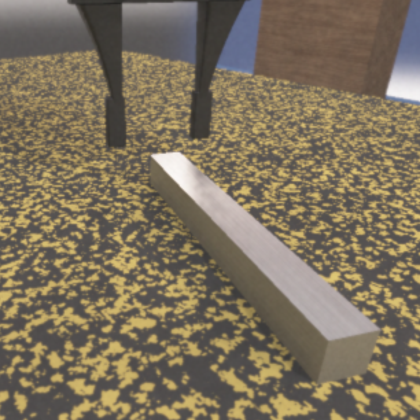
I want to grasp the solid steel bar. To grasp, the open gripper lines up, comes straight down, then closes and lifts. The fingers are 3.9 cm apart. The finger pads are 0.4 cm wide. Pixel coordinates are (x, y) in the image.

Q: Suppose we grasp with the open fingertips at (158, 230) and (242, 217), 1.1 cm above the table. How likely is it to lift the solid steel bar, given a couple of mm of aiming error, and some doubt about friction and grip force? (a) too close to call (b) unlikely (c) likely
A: c
